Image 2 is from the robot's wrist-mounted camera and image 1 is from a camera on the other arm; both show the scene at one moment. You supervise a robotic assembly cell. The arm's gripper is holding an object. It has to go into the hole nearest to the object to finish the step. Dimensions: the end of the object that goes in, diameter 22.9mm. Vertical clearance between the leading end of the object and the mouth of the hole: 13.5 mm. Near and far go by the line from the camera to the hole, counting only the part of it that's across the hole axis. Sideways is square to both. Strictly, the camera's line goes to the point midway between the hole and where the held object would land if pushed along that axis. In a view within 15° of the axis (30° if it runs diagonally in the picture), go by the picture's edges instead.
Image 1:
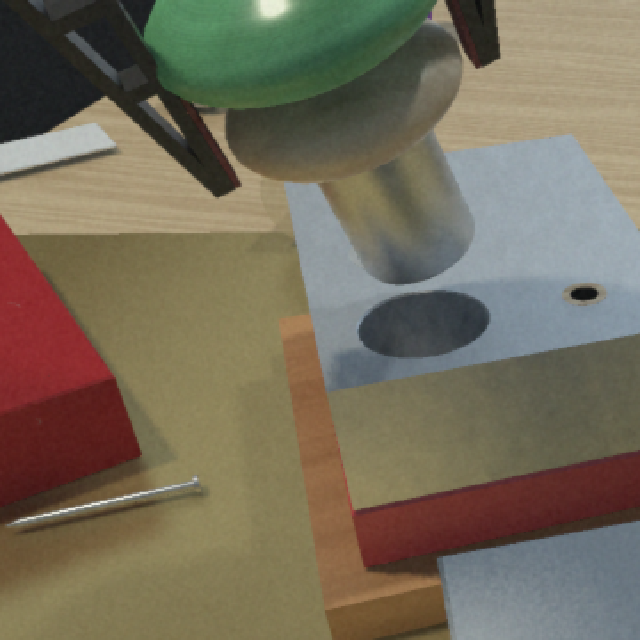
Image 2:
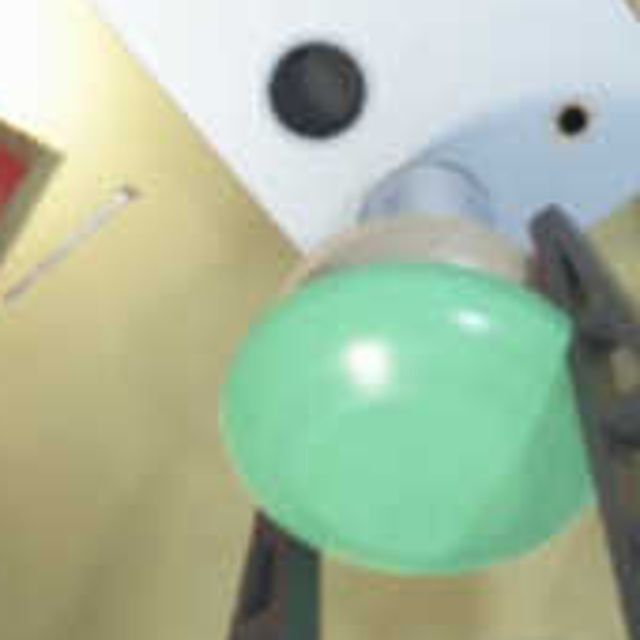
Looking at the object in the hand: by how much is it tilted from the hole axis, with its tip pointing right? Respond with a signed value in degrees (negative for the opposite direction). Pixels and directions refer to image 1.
+15

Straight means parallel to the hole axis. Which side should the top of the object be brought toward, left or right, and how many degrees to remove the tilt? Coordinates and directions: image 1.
Right, 15°

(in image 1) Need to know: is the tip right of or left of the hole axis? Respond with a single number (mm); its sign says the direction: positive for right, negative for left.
+1.9

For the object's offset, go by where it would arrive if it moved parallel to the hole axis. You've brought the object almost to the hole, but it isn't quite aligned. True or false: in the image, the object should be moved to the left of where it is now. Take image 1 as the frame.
True

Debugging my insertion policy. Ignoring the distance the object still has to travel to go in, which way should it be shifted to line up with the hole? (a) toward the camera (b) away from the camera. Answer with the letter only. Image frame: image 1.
a

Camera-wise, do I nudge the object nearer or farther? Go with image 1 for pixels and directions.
nearer

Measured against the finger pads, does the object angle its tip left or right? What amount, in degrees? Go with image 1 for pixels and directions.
0 degrees

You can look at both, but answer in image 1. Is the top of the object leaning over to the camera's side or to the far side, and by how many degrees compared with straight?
To the camera's side, 8 degrees.

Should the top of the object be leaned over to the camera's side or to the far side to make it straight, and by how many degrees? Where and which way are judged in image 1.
To the far side, 8 degrees.

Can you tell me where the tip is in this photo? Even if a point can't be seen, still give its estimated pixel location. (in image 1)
(420, 246)

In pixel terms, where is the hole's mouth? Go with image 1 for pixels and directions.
(423, 322)

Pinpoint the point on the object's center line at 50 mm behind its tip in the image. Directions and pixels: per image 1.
(301, 10)

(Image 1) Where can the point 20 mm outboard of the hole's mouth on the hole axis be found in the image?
(408, 229)

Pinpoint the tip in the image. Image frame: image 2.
(429, 221)

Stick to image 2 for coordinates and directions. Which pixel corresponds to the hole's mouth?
(427, 229)

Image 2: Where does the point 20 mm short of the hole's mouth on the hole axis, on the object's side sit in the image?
(441, 264)

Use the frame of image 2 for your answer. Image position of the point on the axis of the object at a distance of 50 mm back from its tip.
(416, 419)

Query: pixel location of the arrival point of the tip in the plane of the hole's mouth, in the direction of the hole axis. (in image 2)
(420, 201)

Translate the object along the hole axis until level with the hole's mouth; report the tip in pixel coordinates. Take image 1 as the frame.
(430, 307)

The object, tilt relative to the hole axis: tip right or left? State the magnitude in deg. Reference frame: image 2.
right, 13 degrees
